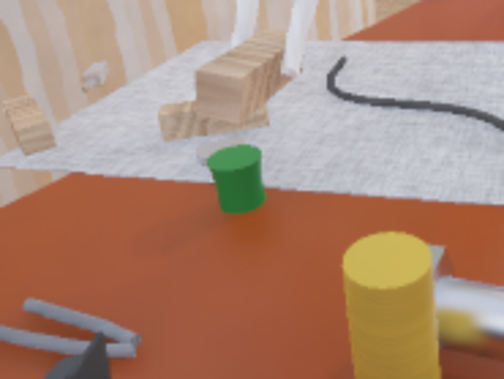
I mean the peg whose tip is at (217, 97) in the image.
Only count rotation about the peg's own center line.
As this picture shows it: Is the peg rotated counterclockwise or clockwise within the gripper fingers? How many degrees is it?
10° clockwise
